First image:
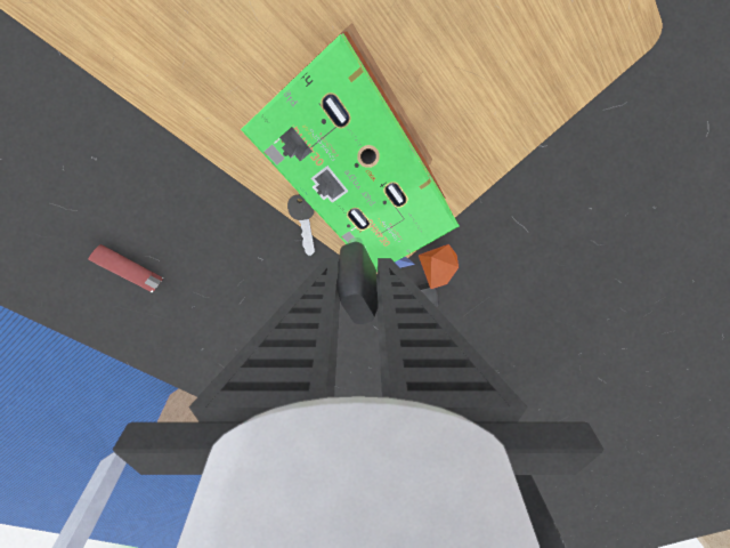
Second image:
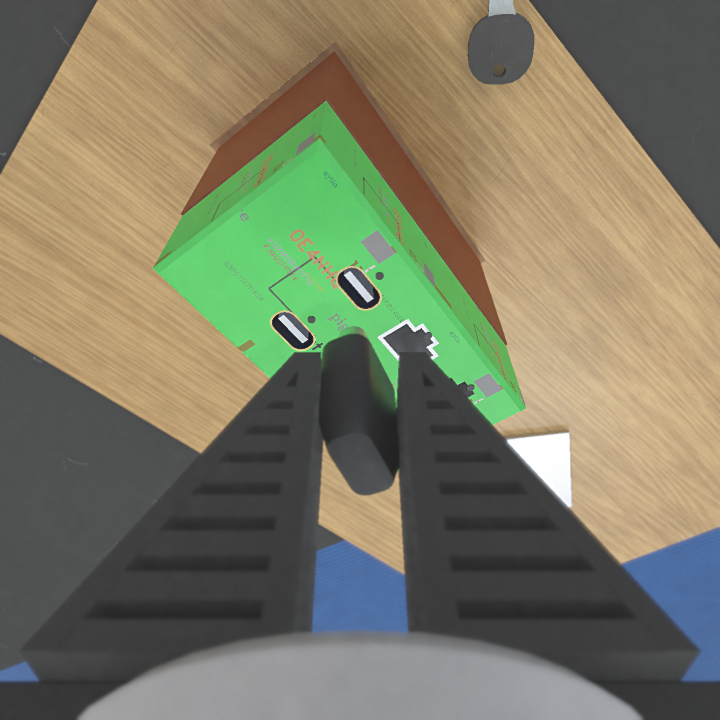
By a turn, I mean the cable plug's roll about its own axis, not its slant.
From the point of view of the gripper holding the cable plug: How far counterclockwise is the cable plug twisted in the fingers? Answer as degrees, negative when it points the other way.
23
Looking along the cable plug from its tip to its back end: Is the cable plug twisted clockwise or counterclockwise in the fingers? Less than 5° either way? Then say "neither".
clockwise
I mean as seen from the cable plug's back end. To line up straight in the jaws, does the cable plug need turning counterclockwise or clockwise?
clockwise
